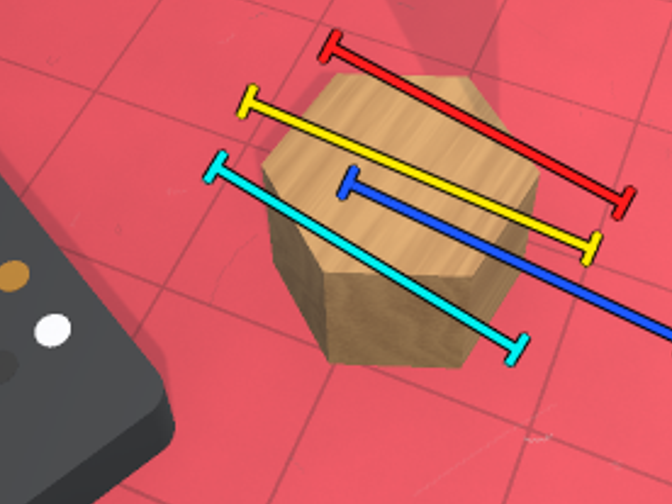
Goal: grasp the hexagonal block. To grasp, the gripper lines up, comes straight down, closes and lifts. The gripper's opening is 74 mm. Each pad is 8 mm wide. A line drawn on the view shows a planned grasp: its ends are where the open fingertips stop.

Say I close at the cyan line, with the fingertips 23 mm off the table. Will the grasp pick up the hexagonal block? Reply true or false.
true
